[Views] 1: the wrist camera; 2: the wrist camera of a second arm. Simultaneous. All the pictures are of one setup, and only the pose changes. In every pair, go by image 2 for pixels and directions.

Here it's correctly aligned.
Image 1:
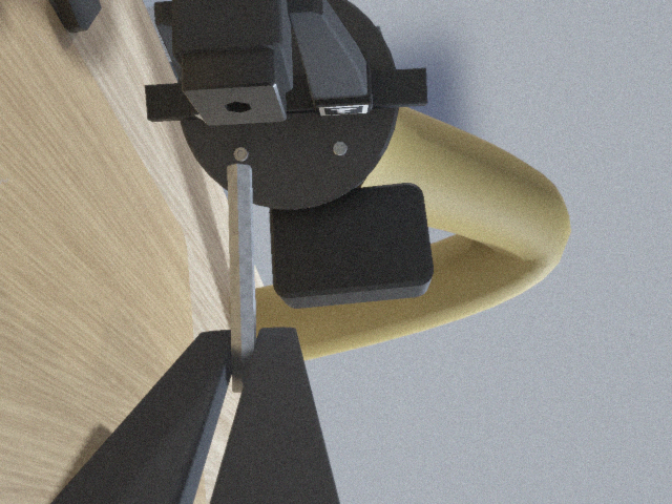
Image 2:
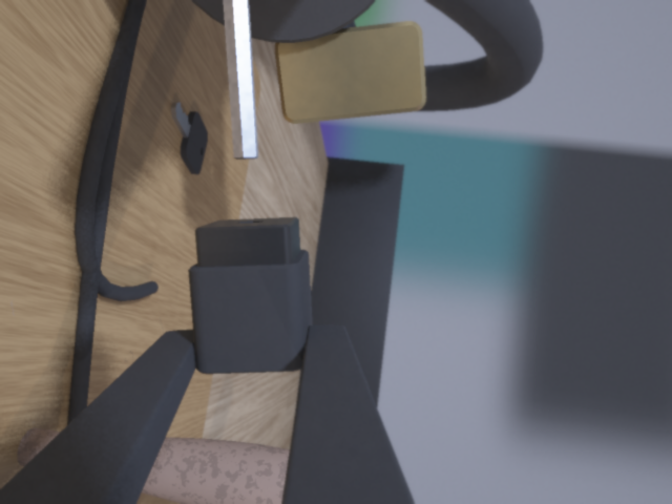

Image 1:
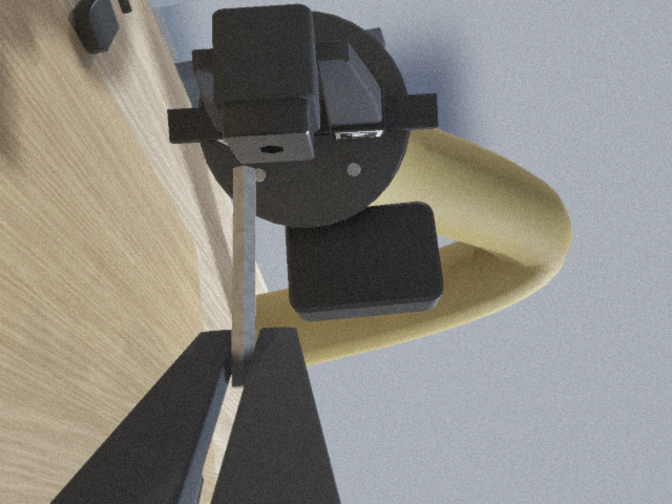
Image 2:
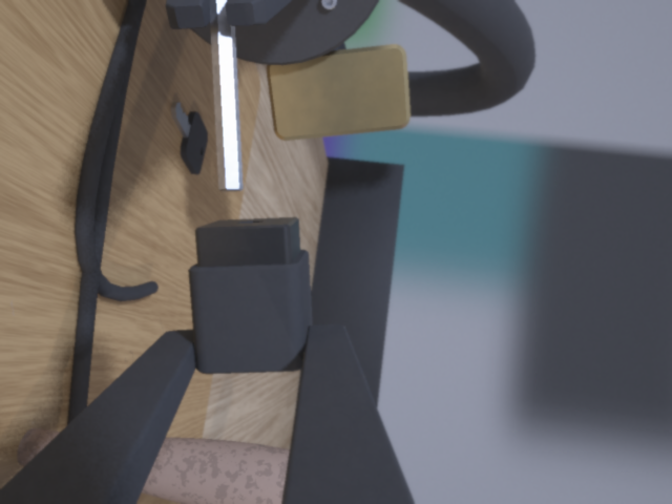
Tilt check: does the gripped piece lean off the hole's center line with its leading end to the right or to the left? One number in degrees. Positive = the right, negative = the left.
-1
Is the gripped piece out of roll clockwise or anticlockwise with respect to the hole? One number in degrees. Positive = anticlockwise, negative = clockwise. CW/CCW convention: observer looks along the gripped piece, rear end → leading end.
-8
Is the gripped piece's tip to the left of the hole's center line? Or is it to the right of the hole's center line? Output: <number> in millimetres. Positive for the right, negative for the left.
-3
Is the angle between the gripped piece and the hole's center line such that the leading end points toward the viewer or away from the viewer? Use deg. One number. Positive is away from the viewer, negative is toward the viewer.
-6
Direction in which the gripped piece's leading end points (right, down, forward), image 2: [0.05, 1.00, 0.03]

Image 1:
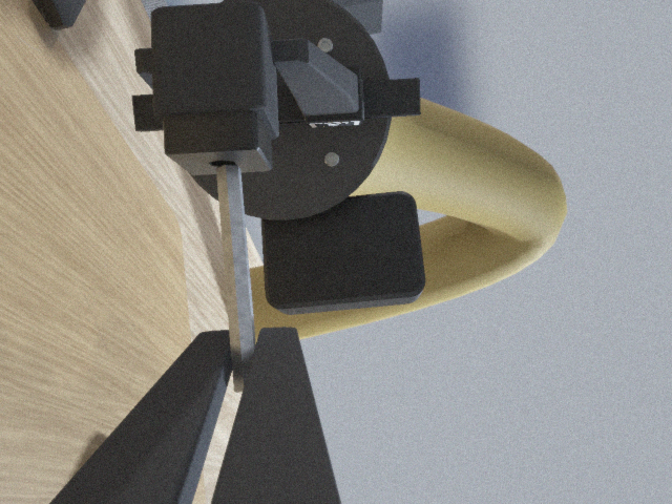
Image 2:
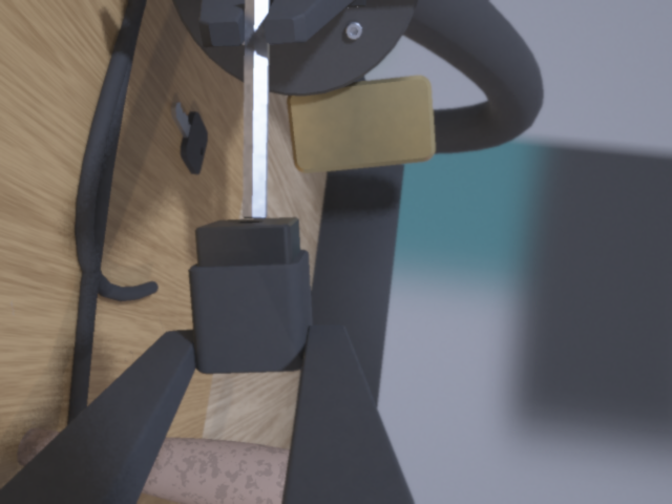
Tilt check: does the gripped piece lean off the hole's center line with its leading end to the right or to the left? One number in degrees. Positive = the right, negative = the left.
-4
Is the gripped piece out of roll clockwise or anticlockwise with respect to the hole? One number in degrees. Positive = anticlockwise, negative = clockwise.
0
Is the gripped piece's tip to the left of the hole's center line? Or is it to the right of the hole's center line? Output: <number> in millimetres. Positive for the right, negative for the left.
+1
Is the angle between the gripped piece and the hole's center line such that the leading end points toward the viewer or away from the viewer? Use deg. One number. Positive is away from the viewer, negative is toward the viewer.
-4
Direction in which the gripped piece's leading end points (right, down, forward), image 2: [-0.02, 1.00, 0.06]

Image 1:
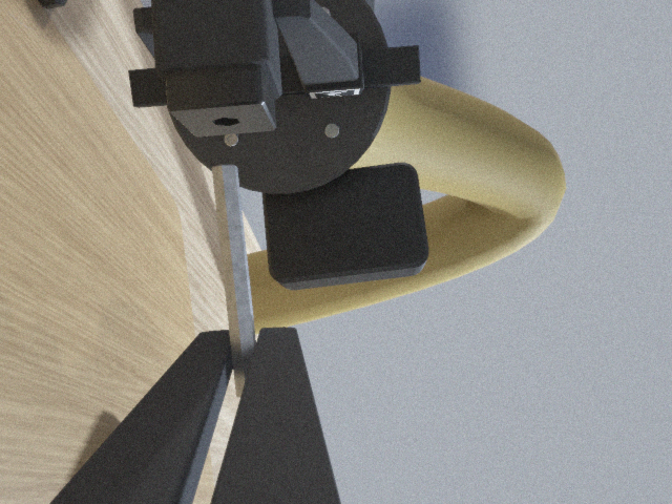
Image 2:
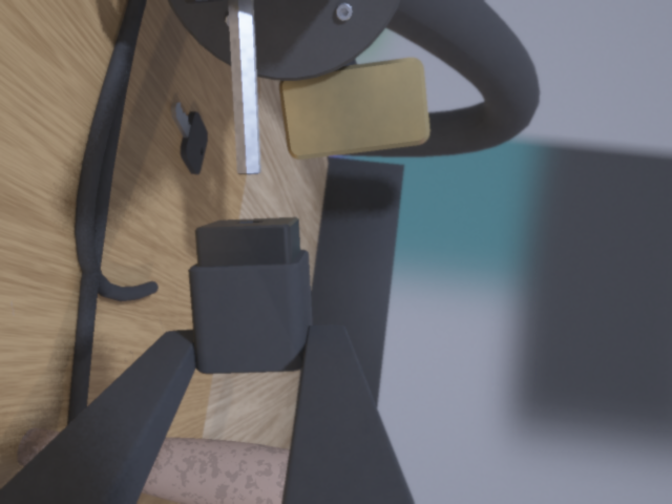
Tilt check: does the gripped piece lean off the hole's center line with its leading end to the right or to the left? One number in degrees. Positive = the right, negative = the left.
-1
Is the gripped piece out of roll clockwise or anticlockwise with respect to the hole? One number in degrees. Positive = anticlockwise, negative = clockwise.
0
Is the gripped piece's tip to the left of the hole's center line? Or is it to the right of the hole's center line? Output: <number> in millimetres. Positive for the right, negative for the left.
0
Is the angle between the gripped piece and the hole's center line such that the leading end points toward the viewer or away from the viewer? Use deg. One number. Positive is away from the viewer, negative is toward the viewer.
+4
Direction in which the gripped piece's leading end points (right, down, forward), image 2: [0.02, 0.98, 0.20]

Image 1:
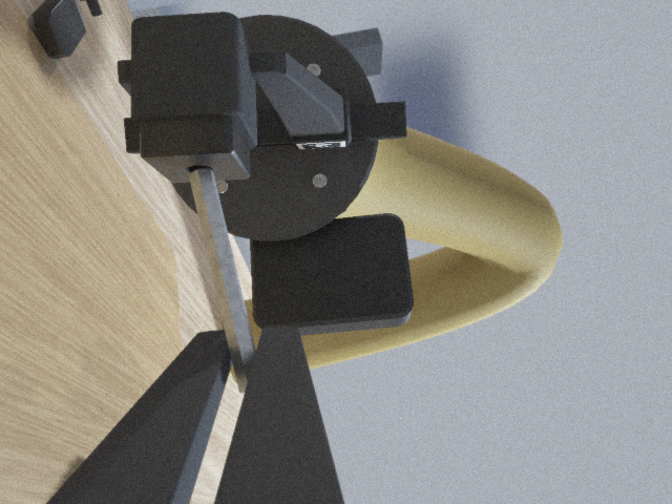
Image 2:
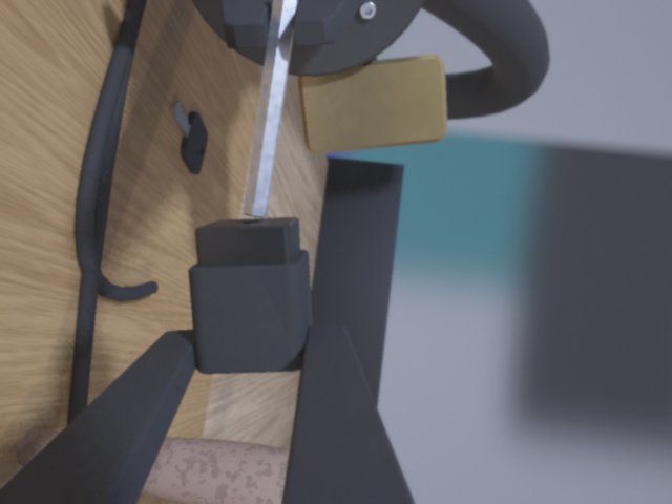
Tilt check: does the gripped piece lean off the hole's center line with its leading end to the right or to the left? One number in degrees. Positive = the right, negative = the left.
-12
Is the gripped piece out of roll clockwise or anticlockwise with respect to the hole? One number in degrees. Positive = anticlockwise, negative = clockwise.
0
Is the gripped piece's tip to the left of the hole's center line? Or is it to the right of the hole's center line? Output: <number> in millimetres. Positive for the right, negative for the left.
+1
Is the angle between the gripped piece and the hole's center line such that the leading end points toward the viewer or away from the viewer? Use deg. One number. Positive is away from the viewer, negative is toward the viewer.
+2
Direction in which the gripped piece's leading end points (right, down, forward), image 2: [-0.17, 0.98, 0.15]

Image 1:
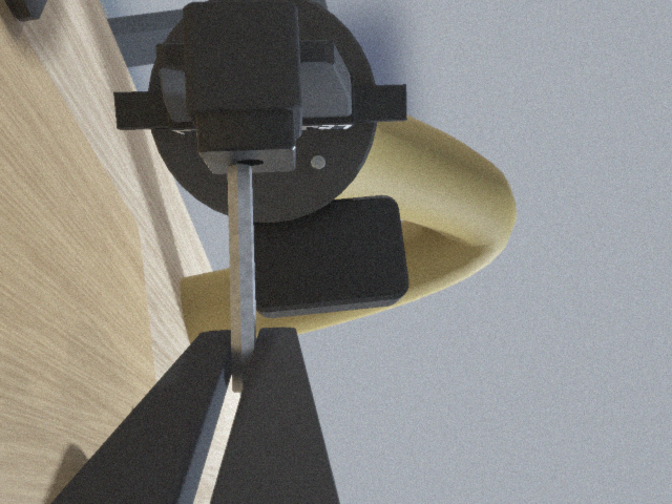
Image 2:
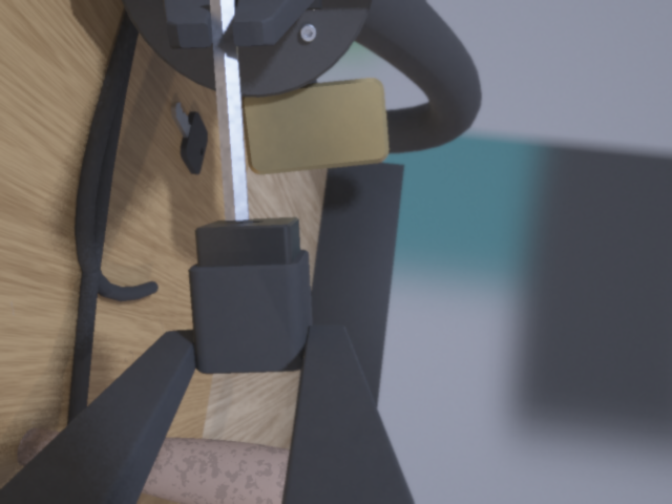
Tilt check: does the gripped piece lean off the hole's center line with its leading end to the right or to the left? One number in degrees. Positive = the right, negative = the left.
0
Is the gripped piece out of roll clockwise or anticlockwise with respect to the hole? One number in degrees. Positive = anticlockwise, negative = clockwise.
+6
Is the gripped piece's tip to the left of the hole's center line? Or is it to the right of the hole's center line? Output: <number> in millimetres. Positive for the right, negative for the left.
-2
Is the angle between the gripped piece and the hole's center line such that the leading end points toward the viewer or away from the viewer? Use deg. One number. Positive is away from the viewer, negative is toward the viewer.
-4
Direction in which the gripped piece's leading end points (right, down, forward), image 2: [0.05, 1.00, 0.07]
